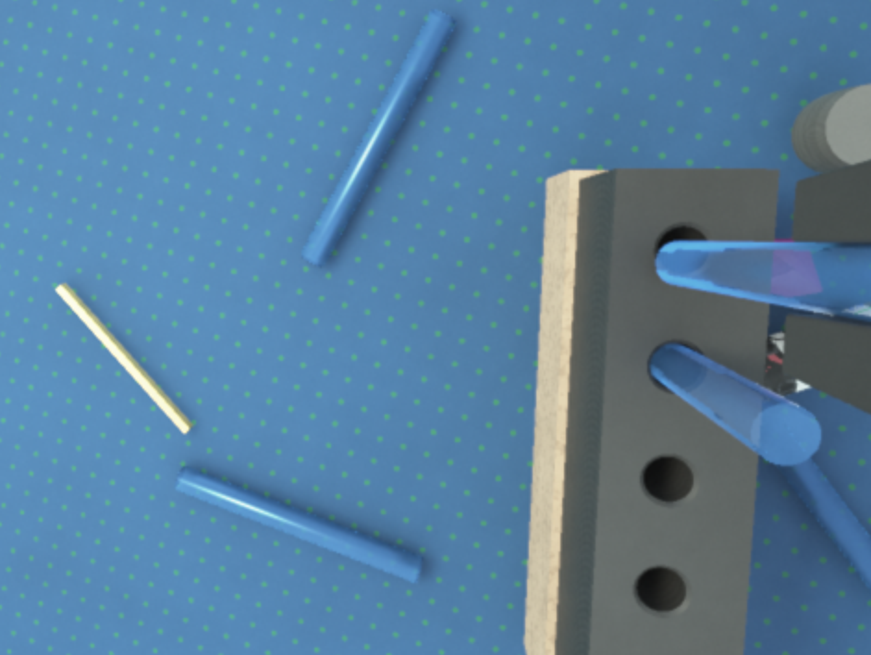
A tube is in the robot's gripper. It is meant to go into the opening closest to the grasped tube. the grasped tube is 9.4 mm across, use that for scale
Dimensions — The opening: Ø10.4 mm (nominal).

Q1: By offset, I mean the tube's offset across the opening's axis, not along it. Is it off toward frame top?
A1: No
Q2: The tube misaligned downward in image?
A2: Yes
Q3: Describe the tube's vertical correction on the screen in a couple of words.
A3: Move it up
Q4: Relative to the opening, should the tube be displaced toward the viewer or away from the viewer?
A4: Away from the viewer
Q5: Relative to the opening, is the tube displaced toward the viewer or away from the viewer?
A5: Toward the viewer
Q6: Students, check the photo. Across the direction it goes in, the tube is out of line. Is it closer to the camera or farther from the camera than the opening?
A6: Closer
